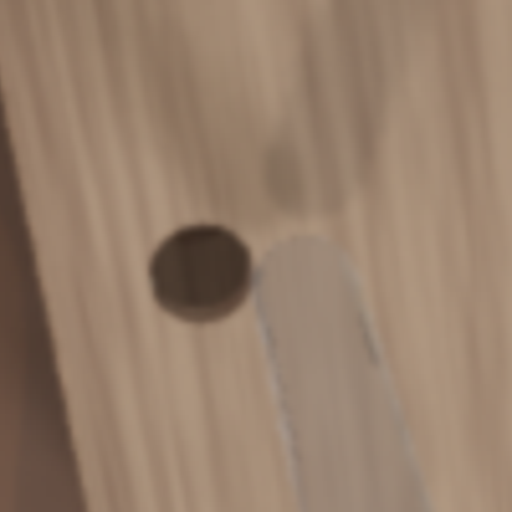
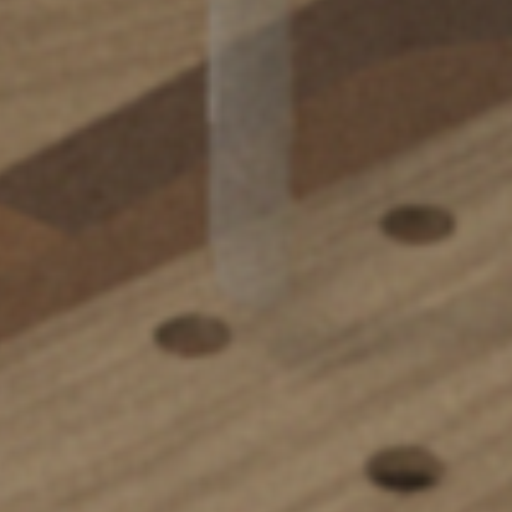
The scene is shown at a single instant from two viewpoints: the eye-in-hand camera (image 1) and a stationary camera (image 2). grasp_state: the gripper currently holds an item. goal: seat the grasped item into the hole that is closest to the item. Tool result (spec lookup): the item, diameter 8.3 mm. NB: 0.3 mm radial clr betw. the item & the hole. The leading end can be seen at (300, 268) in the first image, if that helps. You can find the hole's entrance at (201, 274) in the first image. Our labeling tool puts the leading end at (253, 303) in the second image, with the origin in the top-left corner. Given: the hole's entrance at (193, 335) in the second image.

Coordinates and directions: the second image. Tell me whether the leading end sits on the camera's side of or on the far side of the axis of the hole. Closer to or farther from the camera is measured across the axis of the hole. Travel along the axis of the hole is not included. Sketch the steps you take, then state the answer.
The second image: leading end at (253, 303), hole at (193, 335)
The first image: leading end at (300, 268), hole at (201, 274)
Let g be the gap along the axis, d the offset away from the second image's camera, and s the offset to the right in the second image
s ≈ 6.5 mm
In the second image it looks 3.3 mm out along the axis: 0.83 g + 0.55 d = 3.3
In the first image it looks 0.9 mm out along the axis: 0.38 g - 0.61 d - 0.7 s = 0.9
Solving: g = 7.0 mm, d = -4.6 mm
Answer: Camera's side
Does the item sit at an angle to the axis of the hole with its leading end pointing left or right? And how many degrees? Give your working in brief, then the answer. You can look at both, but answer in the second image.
Leading end at (253, 303)
30 mm back along its center line: (249, 64)
If it were straight, that would be at (253, 62)
The difference has a component of 4.3 px left
At about 9.57 px/mm, that's 4.3 / 9.57 = 0.4 mm
Its rear end leans asin(0.4 / 30) = 1° that way, so its leading end points right
Answer: 1° right
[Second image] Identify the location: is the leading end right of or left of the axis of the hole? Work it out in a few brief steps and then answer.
Leading end at (253, 303), hole at (193, 335)
Gap along the axis ≈ 7.1 mm
Pushed straight in, it lands at (253, 358)
Its miss has a component of 59.9 px right
Scale that way ≈ 9.22 px/mm
Offset = 59.9 / 9.22 = 6.5 mm
Answer: Right
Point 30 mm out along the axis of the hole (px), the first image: (228, 433)
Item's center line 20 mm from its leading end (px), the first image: (329, 378)
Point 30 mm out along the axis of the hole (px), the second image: (192, 98)
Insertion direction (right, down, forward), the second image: [-0.04, 0.90, 0.44]
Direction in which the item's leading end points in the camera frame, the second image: [-0.02, 0.89, 0.45]
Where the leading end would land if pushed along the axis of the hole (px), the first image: (291, 236)
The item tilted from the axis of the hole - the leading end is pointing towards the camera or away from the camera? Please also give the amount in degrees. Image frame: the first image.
1° towards
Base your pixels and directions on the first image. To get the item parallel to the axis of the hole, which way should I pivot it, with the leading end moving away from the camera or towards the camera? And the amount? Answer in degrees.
1° away
